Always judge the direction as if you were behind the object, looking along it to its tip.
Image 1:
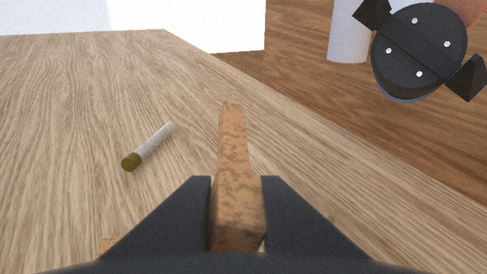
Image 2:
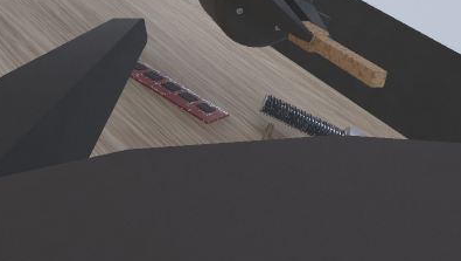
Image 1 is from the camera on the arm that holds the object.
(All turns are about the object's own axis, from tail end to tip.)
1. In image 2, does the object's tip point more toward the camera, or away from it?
Toward
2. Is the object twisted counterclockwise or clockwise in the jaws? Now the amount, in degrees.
18° clockwise
